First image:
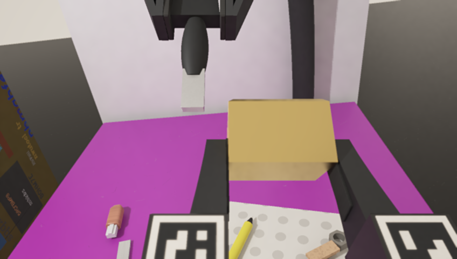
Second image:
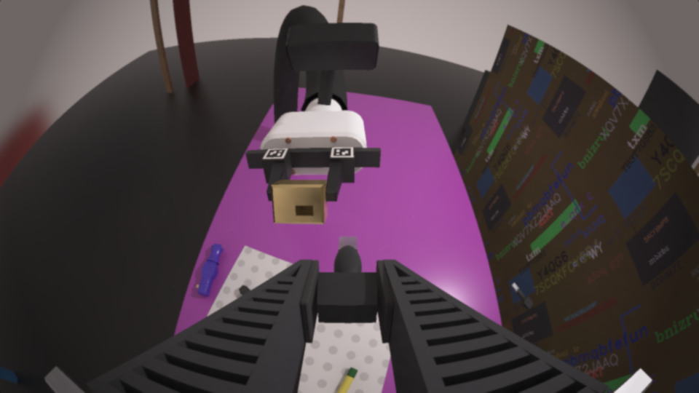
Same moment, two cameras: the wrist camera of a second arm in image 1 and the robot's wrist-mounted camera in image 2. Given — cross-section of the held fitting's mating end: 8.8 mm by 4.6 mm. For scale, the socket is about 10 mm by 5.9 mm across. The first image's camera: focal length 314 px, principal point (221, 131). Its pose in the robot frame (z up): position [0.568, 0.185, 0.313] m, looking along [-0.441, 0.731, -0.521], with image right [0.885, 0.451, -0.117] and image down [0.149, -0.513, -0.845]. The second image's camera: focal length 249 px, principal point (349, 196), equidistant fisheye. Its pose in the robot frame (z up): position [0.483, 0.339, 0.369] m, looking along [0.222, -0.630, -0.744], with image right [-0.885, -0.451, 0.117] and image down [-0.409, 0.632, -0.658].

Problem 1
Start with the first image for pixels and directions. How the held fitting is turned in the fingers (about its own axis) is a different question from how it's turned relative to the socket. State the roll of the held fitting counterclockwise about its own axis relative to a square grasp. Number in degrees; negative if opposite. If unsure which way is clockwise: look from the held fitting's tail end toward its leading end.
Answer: 0
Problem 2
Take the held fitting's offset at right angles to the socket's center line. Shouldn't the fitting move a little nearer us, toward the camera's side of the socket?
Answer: Yes
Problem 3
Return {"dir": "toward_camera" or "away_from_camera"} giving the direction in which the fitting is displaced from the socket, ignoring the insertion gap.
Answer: {"dir": "away_from_camera"}
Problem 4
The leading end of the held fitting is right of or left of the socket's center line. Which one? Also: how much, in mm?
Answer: left, 24.1 mm
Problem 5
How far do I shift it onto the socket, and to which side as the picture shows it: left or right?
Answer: 24.1 mm to the right
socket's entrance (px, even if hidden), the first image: (259, 116)
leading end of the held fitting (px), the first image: (192, 109)
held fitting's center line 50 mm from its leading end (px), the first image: (196, 7)
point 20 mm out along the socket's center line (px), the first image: (257, 66)
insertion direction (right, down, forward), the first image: [0.00, 0.93, -0.37]
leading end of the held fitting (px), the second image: (348, 240)
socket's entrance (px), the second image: (304, 210)
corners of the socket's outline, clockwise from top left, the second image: (295, 205), (313, 205), (313, 215), (295, 215)
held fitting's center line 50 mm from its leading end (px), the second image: (347, 294)
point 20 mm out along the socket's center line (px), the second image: (296, 221)
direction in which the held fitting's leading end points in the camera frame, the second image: [0.00, -0.20, 0.98]
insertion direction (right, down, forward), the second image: [0.00, -0.21, 0.98]
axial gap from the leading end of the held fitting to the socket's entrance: 9.2 mm
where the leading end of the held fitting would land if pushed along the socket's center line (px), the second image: (348, 234)
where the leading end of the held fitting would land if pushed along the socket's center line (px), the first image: (192, 131)
